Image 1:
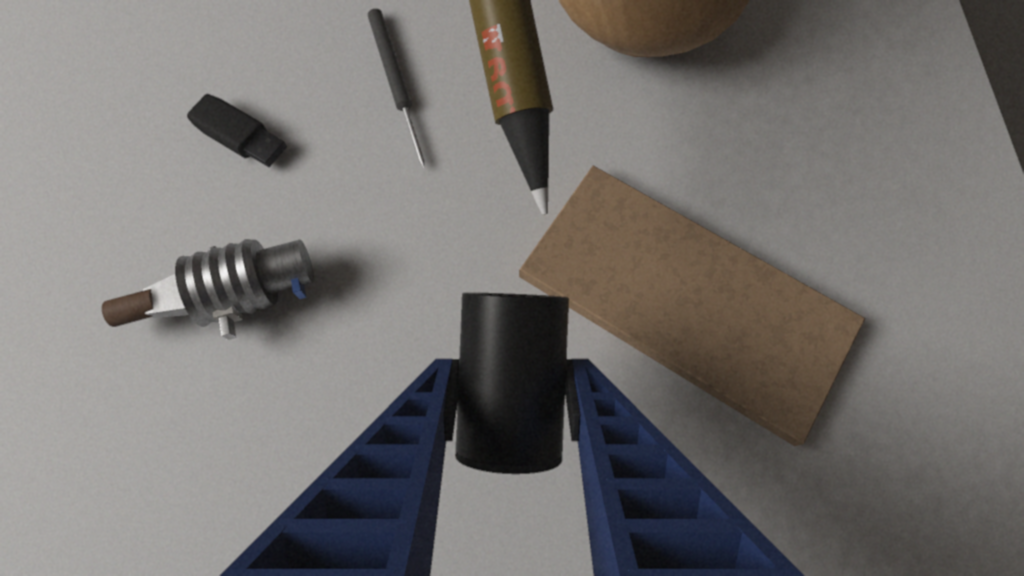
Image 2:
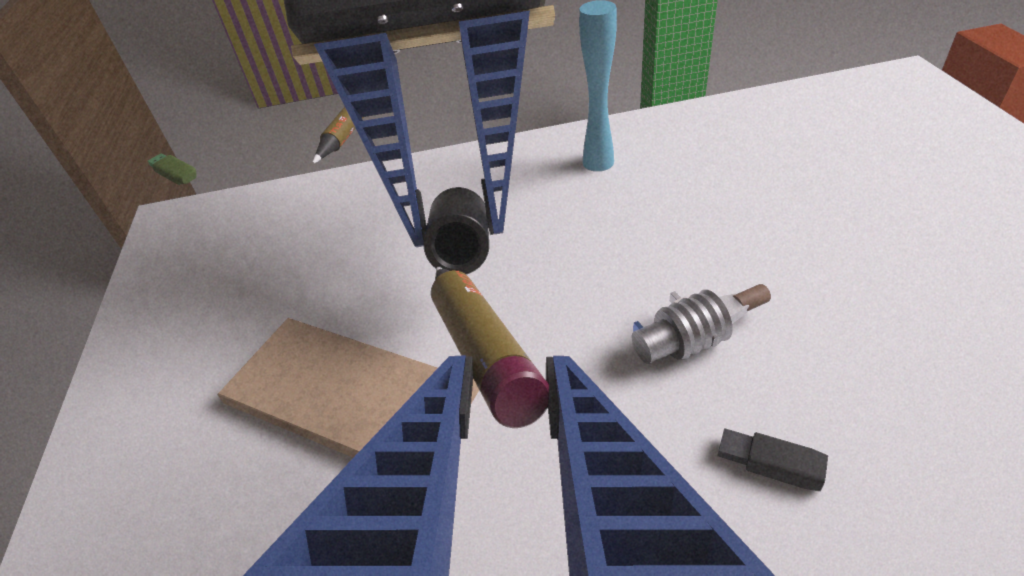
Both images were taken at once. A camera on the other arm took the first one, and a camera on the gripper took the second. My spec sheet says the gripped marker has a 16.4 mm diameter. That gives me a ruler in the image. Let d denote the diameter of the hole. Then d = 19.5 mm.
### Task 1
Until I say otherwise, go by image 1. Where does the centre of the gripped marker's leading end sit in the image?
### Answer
[545, 214]

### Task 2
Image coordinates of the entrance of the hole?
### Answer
[515, 294]

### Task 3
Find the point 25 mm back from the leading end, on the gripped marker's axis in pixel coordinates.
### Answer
[526, 124]

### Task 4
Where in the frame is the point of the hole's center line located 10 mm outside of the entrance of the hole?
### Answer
[517, 258]

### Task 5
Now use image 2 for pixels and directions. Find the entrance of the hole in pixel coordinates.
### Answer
[456, 245]

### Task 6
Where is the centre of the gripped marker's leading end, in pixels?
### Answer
[438, 269]

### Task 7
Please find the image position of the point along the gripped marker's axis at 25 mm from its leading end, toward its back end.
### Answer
[451, 289]

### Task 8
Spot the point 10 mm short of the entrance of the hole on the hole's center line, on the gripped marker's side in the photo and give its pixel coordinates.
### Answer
[455, 254]

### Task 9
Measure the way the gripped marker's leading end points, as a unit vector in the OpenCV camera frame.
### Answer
[-0.30, -0.33, 0.89]

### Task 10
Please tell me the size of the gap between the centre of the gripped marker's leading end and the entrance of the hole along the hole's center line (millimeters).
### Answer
22.5

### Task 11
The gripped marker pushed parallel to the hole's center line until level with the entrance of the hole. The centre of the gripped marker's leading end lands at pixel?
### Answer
[440, 249]

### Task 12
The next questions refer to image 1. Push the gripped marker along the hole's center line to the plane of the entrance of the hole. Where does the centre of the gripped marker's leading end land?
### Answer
[541, 295]

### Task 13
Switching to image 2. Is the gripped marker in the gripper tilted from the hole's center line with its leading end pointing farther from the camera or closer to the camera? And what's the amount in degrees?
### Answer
6° farther

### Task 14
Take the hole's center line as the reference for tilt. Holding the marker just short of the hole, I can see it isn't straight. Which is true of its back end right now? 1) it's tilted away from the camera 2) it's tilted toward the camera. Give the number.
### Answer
2

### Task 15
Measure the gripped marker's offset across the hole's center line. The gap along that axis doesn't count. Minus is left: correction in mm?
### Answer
6.7 mm

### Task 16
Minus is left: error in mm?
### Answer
-6.7 mm

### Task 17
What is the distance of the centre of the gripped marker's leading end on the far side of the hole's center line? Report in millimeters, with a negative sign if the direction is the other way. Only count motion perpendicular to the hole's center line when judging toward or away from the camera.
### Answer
+2.7

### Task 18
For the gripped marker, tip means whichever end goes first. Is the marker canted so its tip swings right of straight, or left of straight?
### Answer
Left

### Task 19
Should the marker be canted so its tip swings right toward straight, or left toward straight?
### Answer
Right

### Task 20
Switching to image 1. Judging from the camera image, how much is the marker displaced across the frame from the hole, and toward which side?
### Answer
7.1 mm toward the right

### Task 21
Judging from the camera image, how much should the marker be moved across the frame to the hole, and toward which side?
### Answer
7.1 mm toward the left

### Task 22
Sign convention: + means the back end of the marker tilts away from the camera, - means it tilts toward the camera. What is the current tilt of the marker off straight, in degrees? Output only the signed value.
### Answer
-2

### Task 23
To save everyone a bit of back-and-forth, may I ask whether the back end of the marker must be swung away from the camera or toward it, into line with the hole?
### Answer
Away
